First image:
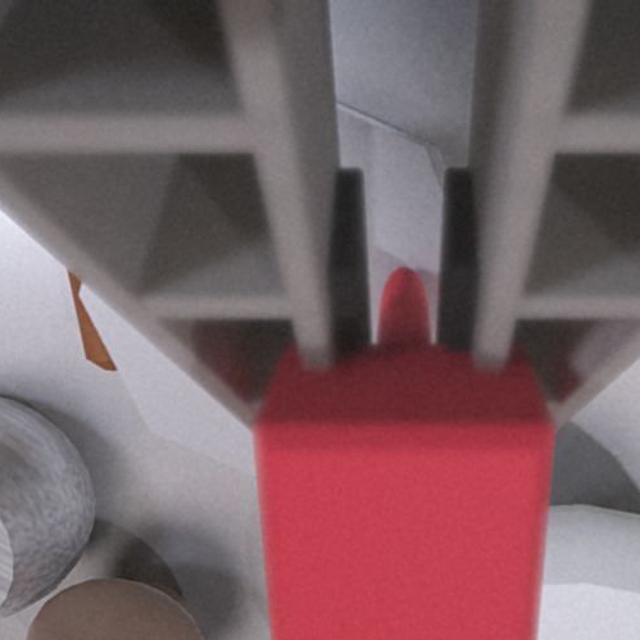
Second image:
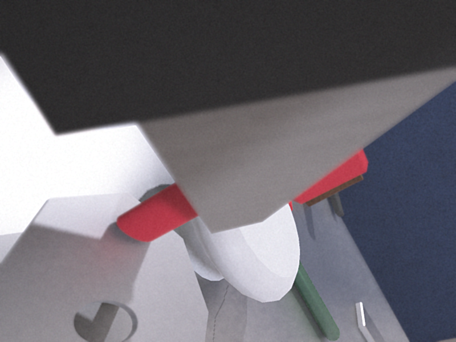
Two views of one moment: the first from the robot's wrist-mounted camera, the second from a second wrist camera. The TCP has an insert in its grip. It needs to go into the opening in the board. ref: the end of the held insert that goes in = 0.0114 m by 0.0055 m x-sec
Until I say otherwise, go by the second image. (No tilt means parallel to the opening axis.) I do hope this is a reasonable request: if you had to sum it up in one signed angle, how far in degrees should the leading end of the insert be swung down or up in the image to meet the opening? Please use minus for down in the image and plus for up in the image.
+4°
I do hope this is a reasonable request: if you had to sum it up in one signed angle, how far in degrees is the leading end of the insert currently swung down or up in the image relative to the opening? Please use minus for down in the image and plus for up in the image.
-4°
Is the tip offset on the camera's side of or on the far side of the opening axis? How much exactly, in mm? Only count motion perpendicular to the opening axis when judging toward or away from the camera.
far side, 12.6 mm
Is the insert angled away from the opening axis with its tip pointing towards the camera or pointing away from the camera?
towards
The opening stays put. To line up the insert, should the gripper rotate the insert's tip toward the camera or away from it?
Rotate the tip 7° away from the camera.
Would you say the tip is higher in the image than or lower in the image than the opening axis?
higher
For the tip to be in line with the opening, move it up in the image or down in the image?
down
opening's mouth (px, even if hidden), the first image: (249, 264)
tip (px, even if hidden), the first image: (404, 314)
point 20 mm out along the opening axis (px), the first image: (179, 296)
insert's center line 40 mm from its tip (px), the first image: (404, 498)
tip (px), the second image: (134, 229)
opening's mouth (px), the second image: (108, 322)
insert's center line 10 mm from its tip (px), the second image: (171, 209)
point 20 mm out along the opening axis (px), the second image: (198, 291)
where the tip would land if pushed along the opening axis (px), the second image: (132, 230)
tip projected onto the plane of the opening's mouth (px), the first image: (404, 313)
